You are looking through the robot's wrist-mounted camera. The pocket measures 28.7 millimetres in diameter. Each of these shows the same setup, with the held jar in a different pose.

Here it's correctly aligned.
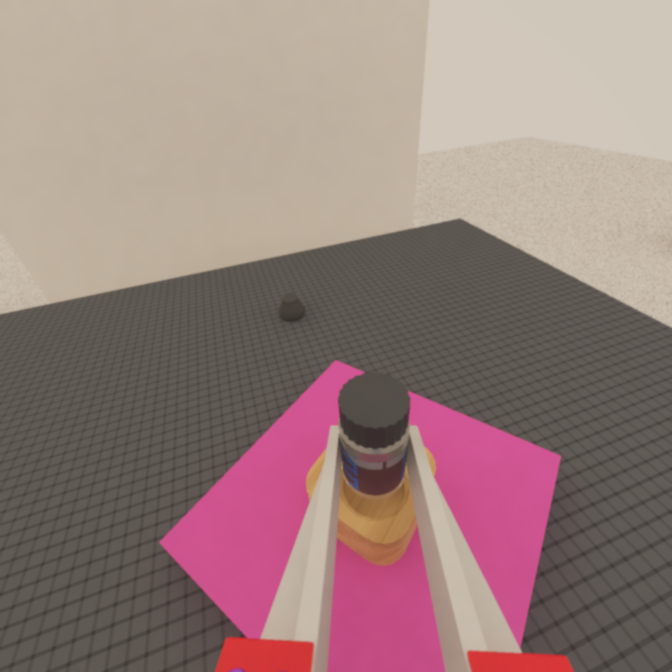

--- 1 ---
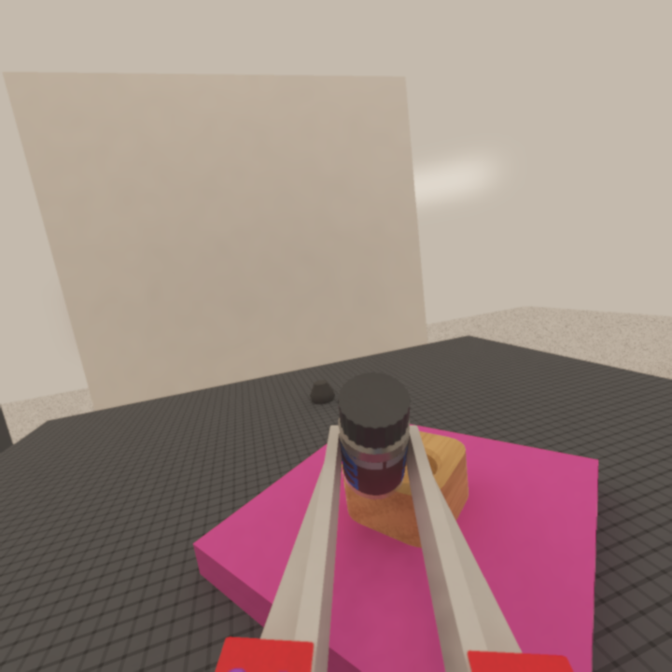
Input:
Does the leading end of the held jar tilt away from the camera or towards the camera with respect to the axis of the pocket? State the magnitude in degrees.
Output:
Away, 27.6°

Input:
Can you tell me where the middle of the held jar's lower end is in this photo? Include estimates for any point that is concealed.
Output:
(373, 471)

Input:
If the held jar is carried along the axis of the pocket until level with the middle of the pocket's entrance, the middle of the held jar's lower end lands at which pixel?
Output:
(374, 482)

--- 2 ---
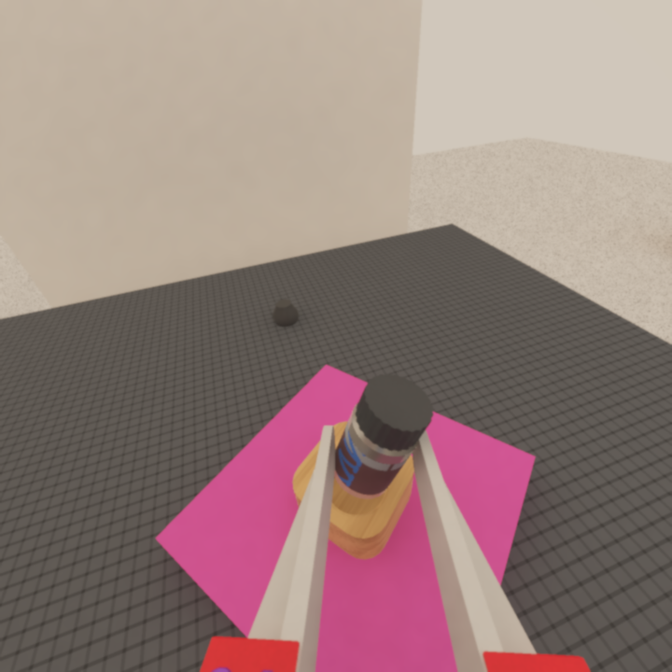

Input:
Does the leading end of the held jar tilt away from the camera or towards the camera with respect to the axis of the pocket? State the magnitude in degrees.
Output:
Away, 0.7°

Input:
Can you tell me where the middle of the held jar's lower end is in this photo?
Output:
(360, 470)

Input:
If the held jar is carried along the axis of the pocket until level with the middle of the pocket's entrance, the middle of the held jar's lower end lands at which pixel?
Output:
(361, 493)

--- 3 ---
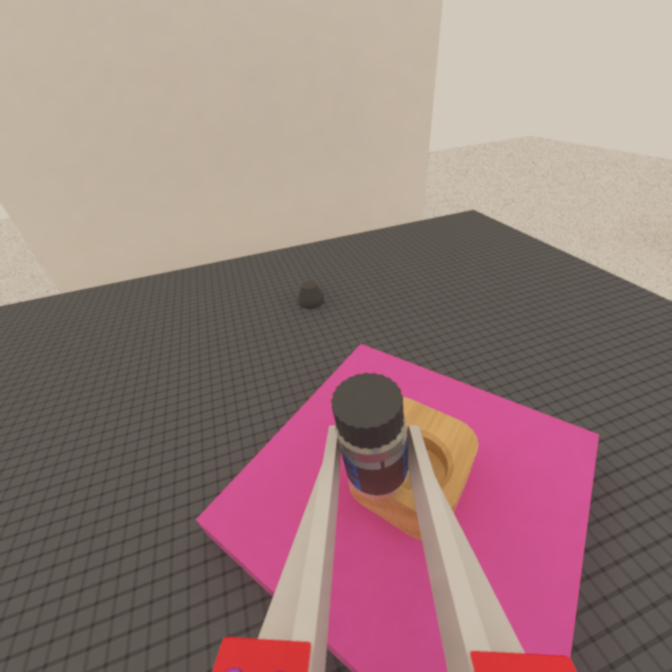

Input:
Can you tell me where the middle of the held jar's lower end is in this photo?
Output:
(377, 471)

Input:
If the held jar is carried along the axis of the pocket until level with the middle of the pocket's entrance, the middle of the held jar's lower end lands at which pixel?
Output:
(377, 472)

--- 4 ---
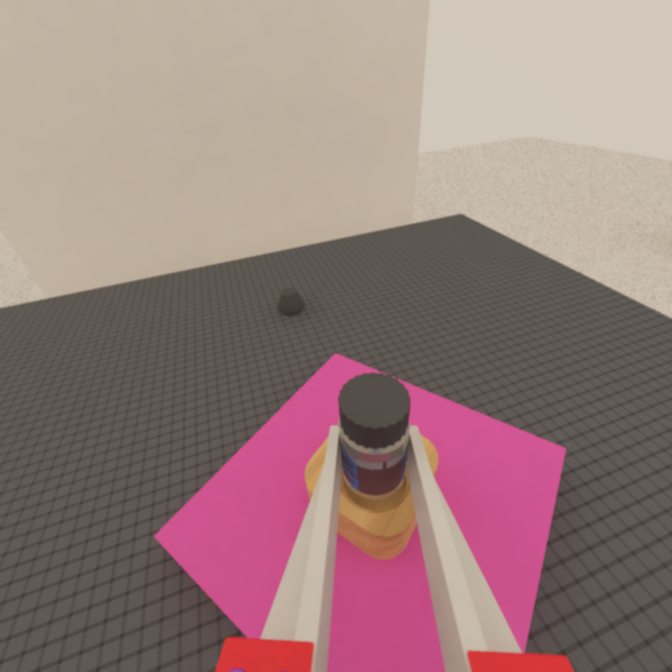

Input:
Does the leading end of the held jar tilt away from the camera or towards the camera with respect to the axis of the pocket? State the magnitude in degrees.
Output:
0.0°

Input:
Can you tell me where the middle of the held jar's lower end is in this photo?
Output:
(373, 471)

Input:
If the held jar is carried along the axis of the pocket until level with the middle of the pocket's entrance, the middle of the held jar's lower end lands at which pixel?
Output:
(373, 475)

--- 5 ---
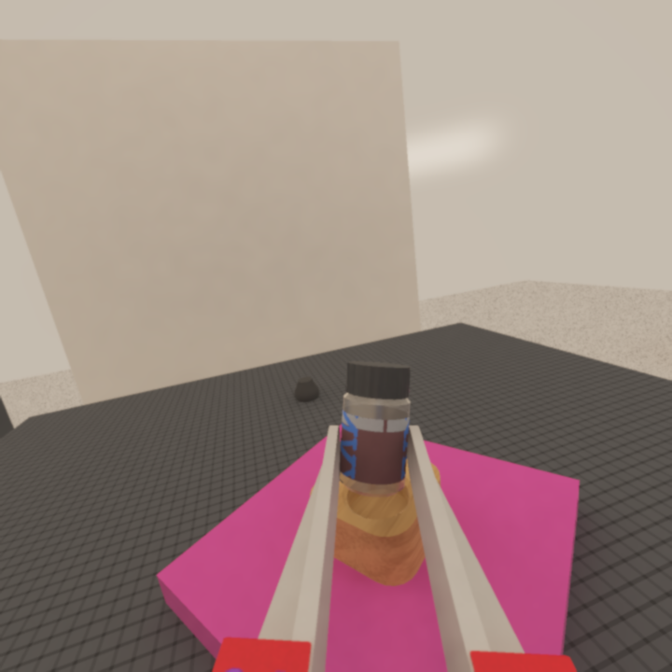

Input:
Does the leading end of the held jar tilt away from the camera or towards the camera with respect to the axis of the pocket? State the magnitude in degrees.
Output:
Towards, 15.8°

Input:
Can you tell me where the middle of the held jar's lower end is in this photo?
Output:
(371, 483)

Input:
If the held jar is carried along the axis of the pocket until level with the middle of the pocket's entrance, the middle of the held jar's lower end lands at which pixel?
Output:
(375, 515)

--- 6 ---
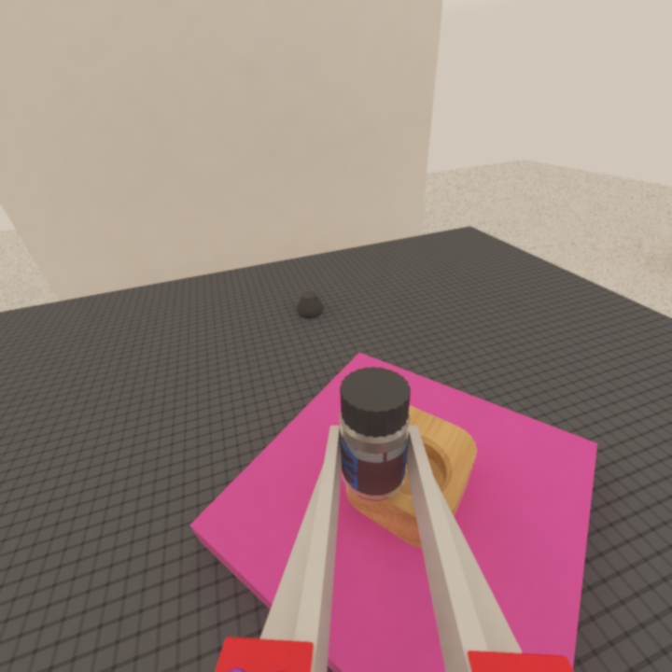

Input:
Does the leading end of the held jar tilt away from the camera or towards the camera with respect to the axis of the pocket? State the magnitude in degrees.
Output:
Towards, 5.6°

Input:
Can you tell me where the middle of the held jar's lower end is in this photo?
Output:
(372, 475)

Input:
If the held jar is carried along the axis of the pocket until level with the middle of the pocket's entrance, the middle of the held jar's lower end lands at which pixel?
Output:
(372, 478)

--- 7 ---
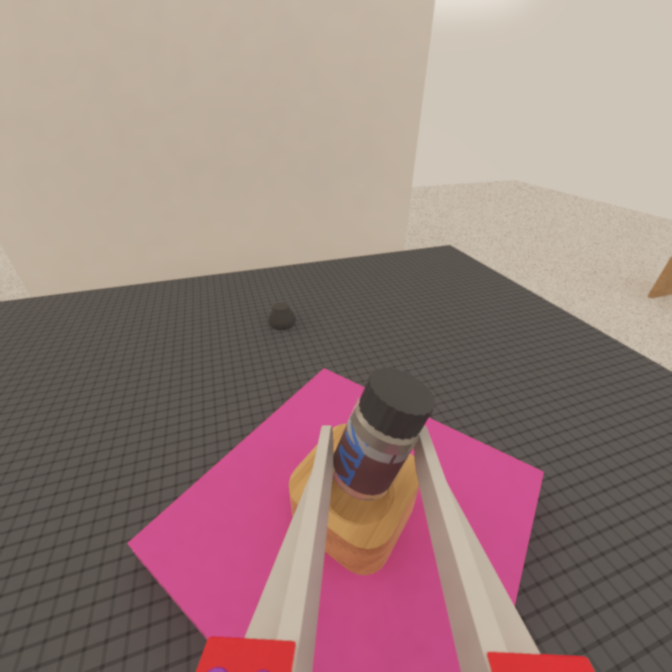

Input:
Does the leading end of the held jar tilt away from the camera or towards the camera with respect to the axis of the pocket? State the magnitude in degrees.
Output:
Towards, 7.0°

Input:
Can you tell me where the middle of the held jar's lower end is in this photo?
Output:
(358, 474)

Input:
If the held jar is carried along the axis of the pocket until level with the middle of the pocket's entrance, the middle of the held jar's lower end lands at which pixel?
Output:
(357, 488)
